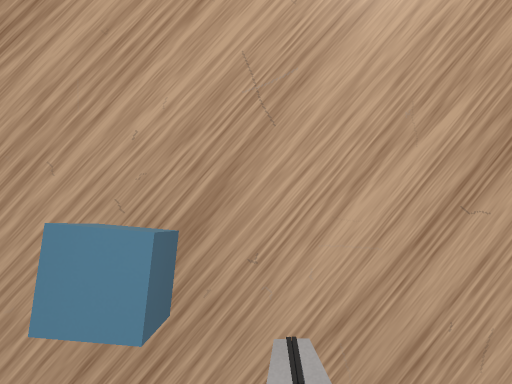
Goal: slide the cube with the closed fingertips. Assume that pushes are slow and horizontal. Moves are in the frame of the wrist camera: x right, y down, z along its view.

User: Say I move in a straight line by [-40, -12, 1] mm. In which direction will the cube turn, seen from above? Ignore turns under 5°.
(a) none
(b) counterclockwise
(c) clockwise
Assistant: c

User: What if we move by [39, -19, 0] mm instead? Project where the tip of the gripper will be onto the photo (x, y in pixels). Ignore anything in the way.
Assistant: [424, 292]
